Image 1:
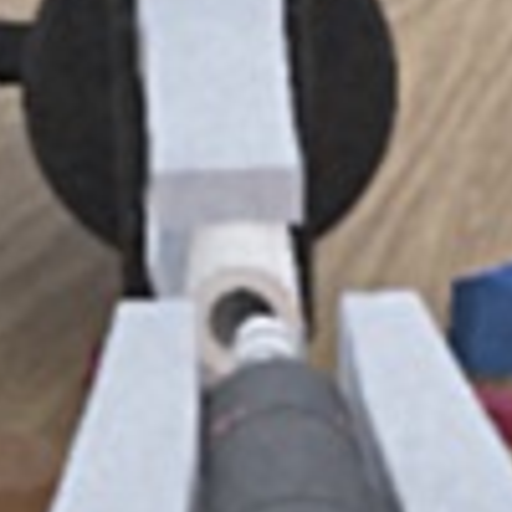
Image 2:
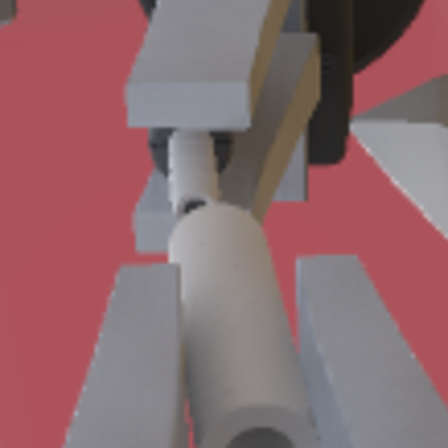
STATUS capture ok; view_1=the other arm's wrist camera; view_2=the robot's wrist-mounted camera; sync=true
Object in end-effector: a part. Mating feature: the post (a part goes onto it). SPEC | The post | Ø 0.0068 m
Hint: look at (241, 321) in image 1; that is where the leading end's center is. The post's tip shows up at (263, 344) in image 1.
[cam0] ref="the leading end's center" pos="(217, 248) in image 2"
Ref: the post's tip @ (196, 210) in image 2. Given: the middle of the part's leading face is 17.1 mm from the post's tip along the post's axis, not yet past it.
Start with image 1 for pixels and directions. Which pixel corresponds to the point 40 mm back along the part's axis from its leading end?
(240, 250)
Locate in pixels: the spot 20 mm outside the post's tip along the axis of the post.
(255, 293)
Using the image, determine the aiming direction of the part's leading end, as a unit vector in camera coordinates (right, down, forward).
[-0.01, 0.26, -0.97]
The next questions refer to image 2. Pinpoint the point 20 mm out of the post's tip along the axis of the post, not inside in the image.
(200, 270)
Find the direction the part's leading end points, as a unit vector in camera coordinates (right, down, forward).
[-0.06, -0.47, 0.88]
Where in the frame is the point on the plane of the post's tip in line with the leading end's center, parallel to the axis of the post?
(212, 198)
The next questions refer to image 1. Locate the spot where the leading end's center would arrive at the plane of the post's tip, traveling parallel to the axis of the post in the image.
(247, 367)
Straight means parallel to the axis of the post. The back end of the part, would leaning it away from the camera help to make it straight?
No
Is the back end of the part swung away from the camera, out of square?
Yes
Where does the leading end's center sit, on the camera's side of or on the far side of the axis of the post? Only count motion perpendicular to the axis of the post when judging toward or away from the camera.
far side
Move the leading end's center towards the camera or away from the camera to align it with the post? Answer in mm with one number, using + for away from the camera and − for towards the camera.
-2.0
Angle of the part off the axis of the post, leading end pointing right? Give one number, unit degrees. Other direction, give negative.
-1
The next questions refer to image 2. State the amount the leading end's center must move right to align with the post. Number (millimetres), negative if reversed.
-2.3
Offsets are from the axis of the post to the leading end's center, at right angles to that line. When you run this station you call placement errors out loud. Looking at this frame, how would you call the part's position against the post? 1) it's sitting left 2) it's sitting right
2
